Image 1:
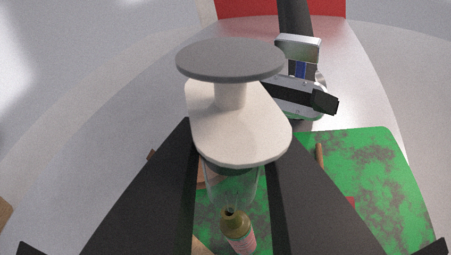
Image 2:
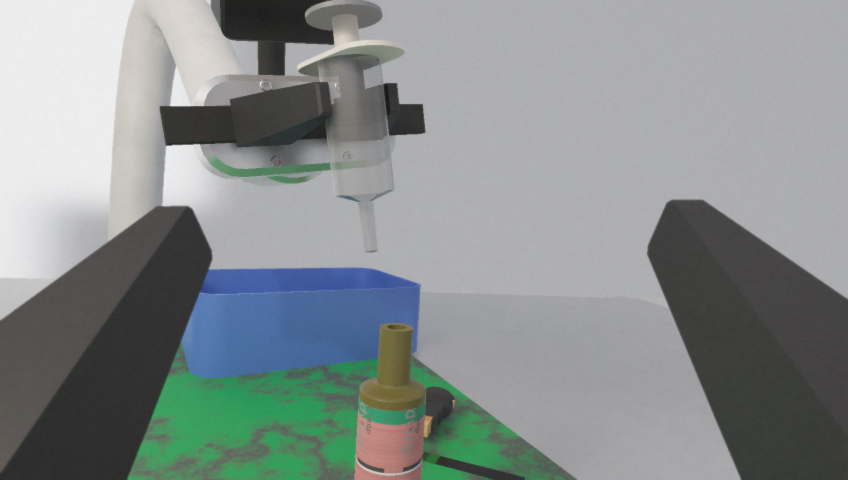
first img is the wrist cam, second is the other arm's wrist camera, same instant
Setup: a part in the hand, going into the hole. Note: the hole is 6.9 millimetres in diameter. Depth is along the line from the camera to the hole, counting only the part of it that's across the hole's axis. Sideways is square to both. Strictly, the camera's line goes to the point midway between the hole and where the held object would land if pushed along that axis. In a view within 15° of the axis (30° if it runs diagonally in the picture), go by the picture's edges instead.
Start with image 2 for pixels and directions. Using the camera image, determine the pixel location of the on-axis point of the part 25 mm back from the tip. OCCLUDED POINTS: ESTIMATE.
x=363, y=185
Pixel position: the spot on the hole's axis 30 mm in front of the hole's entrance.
x=401, y=245
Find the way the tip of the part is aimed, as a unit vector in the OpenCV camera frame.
[0.10, 0.99, 0.14]
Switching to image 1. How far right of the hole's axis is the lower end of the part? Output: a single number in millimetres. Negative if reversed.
2
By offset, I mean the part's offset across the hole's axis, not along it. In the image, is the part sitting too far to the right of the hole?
Yes
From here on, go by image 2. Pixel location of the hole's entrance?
x=396, y=327
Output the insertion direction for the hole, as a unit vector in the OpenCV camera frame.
[-0.06, 1.00, 0.06]
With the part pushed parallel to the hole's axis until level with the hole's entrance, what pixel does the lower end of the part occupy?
x=367, y=321
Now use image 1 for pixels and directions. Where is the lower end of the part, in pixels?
x=231, y=209
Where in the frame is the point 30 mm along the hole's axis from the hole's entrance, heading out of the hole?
x=219, y=190
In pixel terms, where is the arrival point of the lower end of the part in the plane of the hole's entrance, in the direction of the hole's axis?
x=238, y=225
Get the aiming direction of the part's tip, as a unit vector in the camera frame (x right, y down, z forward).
[0.01, 0.73, 0.69]
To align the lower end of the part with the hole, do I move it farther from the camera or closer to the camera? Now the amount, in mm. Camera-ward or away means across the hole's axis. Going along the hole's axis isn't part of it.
13 mm farther
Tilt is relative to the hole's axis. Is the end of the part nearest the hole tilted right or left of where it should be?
left
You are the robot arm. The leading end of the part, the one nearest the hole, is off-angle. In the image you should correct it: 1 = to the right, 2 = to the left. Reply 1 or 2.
1
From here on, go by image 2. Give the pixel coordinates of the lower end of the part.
x=371, y=251
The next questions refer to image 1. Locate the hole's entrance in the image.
x=229, y=211
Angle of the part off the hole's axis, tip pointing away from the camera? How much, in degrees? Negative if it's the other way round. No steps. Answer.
5
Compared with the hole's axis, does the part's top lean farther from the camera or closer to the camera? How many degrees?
5° closer
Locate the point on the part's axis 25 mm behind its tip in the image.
x=231, y=185
